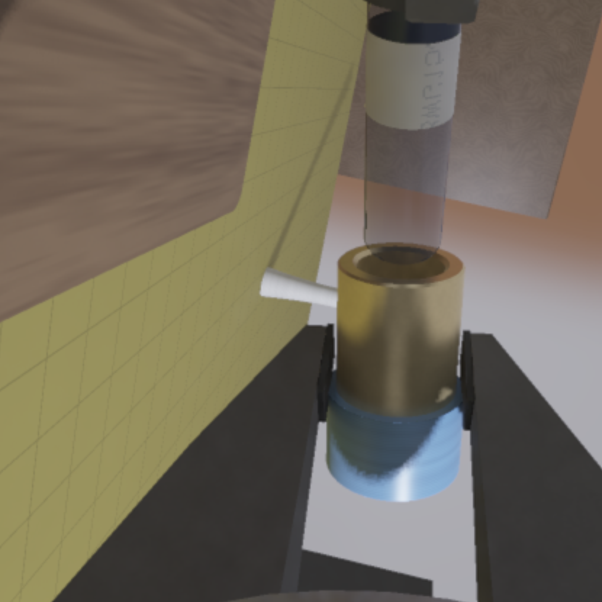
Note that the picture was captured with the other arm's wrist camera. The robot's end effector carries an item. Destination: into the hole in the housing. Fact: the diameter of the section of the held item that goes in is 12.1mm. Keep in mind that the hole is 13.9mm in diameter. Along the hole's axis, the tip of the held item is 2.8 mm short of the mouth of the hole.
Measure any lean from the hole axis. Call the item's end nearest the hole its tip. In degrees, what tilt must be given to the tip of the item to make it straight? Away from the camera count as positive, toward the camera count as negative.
-18°
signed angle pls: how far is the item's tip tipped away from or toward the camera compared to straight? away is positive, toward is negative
+18°
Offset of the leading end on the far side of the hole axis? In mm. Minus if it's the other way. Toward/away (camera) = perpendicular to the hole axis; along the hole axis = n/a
0.9
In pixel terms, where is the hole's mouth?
x=401, y=261
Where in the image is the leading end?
x=402, y=243
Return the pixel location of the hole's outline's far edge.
x=401, y=247
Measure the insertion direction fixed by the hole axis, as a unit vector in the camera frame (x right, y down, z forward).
[-0.02, 0.94, 0.34]
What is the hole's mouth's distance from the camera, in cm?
11.8 cm
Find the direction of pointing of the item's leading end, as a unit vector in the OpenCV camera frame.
[-0.01, 0.79, 0.62]
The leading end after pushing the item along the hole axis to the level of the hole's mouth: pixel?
x=401, y=259
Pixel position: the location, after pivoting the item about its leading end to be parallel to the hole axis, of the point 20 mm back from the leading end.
x=407, y=114
